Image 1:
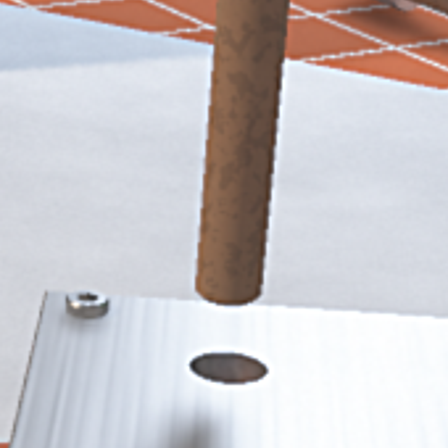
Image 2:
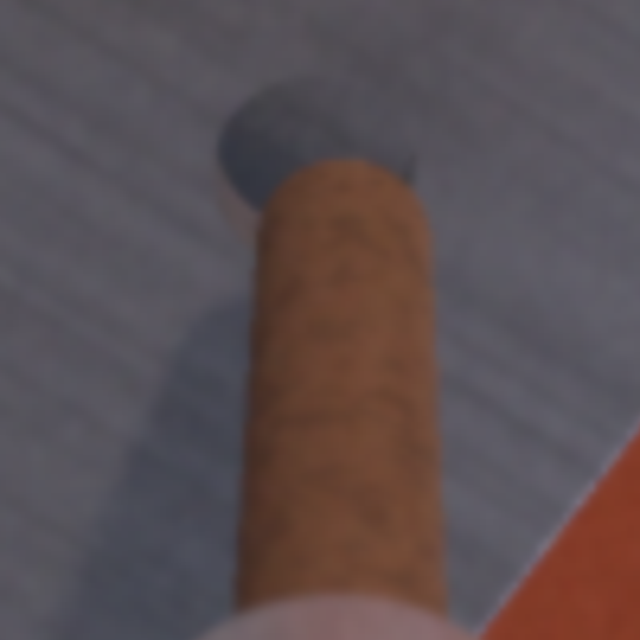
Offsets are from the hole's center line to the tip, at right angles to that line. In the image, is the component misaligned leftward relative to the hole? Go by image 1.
Yes
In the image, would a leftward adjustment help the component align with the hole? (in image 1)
No
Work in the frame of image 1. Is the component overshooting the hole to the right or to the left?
left
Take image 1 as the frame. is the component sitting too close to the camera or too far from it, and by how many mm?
too far from the camera, 1 mm
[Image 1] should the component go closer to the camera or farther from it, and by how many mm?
closer to the camera, 1 mm
